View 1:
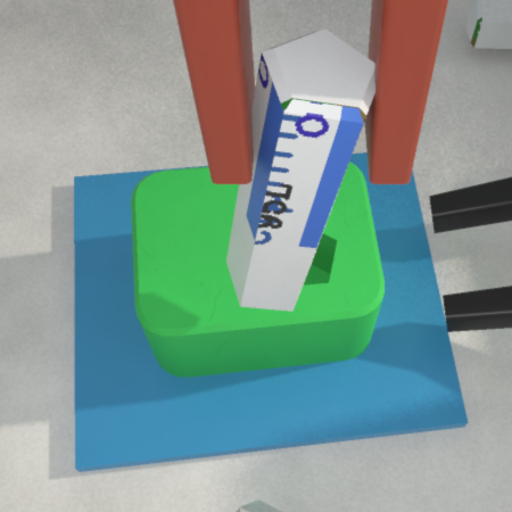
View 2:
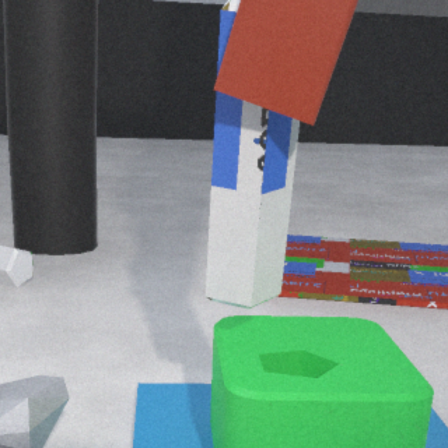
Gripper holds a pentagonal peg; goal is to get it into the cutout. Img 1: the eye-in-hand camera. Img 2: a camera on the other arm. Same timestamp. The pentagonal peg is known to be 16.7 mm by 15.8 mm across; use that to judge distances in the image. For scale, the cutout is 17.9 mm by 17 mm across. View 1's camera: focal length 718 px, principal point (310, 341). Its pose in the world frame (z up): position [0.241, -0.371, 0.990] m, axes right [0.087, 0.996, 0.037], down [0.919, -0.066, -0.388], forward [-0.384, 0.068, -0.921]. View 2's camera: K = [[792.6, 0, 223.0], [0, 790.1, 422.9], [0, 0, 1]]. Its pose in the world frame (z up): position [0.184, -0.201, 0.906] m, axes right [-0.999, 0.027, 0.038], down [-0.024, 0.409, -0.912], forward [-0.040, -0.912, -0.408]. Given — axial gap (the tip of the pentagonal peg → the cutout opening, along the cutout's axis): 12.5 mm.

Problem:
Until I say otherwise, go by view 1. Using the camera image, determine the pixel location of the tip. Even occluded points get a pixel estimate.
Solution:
(266, 280)
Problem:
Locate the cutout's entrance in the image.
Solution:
(299, 255)
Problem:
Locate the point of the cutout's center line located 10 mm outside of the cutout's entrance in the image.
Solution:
(300, 231)
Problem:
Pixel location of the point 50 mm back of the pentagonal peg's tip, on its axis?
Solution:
(316, 103)
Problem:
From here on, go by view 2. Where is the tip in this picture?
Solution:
(239, 294)
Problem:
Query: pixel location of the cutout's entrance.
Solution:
(296, 363)
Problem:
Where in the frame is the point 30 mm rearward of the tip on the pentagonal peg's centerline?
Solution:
(251, 153)
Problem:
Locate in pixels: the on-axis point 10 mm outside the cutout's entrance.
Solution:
(300, 318)
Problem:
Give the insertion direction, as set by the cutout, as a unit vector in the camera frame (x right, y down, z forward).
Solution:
[-0.04, 0.91, 0.41]
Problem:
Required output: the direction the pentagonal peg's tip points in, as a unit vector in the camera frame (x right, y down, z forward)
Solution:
[-0.06, 0.84, 0.54]
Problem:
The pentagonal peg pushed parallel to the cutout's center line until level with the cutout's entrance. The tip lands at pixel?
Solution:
(237, 349)
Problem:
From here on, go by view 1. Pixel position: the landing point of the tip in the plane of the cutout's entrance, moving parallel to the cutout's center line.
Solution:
(267, 307)
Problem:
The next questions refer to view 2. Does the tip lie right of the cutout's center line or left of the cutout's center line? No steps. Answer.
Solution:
left
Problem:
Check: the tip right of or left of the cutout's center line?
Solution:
left
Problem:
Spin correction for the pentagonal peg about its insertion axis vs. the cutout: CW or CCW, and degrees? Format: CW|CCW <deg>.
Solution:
CCW 8
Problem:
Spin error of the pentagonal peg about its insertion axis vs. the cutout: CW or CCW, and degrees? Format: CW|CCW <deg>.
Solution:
CW 8
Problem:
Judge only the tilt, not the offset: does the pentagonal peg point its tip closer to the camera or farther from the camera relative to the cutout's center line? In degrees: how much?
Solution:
farther, 9°
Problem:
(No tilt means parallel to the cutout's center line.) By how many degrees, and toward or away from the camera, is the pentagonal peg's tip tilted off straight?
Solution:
9 degrees, away from the camera.
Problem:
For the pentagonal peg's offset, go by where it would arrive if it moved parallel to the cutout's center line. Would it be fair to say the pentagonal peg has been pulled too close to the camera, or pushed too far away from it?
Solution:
pushed
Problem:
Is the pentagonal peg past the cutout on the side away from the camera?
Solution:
Yes
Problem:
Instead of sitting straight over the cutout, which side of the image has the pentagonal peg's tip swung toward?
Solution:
Left
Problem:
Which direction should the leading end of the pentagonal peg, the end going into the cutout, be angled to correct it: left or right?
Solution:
right
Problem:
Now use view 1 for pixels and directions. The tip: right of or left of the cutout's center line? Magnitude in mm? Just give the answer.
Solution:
left, 6.9 mm
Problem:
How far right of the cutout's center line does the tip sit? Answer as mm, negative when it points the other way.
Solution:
-6.9
